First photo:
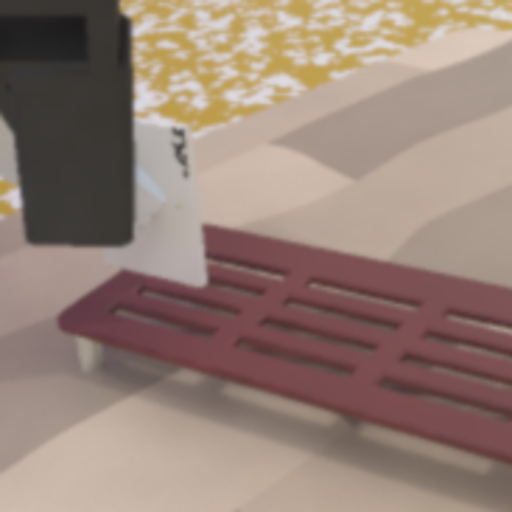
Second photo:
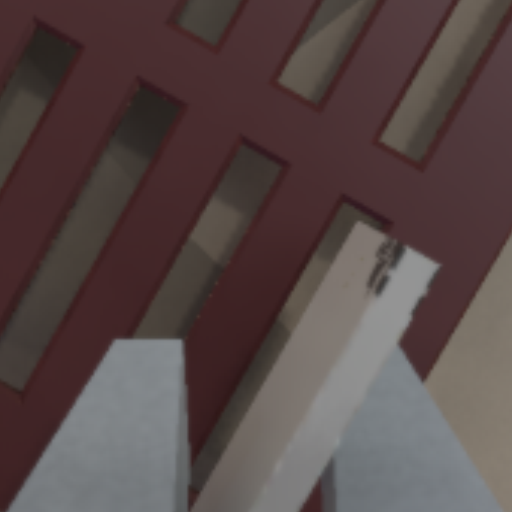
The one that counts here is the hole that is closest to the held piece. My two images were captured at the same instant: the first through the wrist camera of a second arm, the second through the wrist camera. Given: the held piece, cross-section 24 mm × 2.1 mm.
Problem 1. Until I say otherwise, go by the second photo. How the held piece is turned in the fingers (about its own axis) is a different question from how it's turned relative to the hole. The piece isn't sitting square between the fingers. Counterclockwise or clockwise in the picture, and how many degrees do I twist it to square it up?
Counterclockwise, 30°
